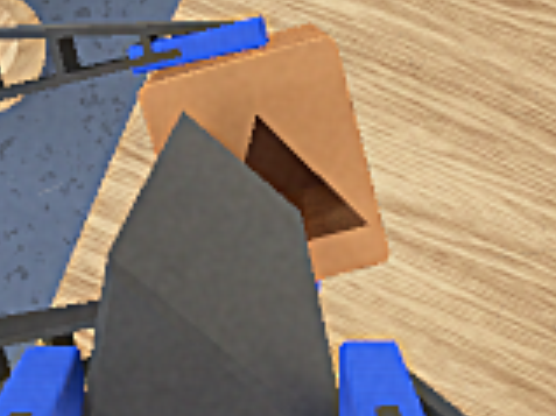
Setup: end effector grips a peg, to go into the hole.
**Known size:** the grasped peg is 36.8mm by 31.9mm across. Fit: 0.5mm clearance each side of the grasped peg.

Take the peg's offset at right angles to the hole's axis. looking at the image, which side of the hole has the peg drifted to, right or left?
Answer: left

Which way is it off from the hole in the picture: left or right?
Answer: Left

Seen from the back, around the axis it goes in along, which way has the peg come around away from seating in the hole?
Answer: Counterclockwise

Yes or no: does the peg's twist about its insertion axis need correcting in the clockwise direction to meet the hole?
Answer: Yes

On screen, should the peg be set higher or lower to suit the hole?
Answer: lower
